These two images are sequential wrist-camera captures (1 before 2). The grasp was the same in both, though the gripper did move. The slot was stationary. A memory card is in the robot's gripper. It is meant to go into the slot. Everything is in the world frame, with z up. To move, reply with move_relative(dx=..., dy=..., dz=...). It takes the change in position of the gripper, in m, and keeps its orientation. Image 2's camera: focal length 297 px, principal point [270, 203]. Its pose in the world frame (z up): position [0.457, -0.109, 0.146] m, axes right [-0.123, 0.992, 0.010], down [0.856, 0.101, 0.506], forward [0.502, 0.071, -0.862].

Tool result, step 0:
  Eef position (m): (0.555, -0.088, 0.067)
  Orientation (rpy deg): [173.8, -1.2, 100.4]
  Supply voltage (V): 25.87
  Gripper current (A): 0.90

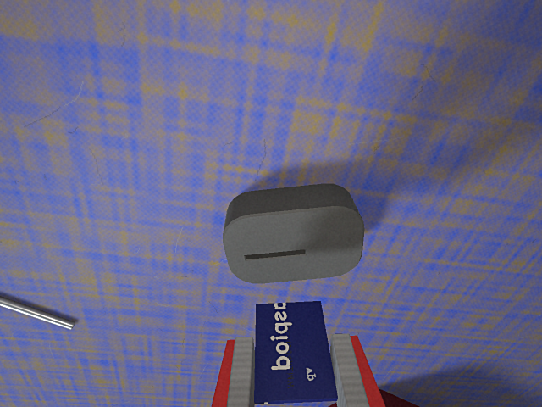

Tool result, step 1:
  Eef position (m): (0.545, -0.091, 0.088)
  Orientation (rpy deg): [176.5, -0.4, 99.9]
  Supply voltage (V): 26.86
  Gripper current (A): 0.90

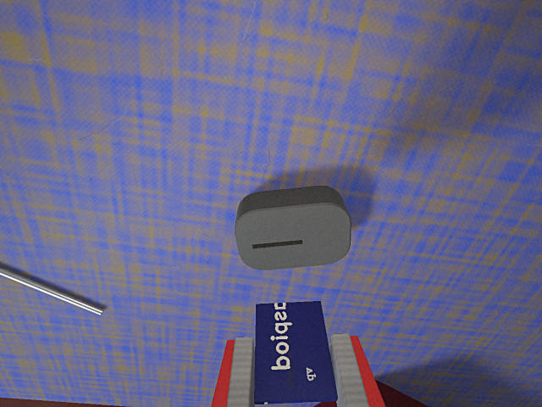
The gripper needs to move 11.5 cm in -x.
move_relative(dx=-0.115, dy=0.000, dz=0.000)
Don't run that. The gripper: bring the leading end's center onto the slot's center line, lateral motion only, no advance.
move_relative(dx=0.003, dy=-0.002, dz=0.000)
